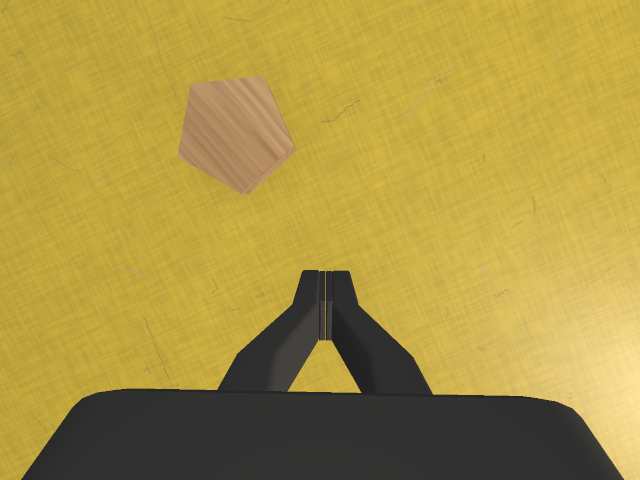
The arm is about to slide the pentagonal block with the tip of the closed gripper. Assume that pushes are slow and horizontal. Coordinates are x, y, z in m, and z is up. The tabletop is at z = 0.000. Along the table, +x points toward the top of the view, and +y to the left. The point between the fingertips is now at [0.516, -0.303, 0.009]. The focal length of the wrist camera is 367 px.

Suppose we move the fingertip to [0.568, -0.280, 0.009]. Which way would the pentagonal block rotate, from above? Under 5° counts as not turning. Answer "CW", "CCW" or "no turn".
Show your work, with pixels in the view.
The push goes from [325, 289] to [263, 149].
In the view, it goes mostly up.
The center of mass is at [237, 135].
The push's line passes right of the center of mass.
Pushing up, right of the center of mass, turns it counterclockwise.
Answer: CCW

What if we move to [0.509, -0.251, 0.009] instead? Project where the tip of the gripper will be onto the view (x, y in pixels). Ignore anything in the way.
[189, 307]

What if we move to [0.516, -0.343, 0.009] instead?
[431, 289]

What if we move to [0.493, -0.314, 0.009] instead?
[352, 347]

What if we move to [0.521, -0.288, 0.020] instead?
[283, 283]
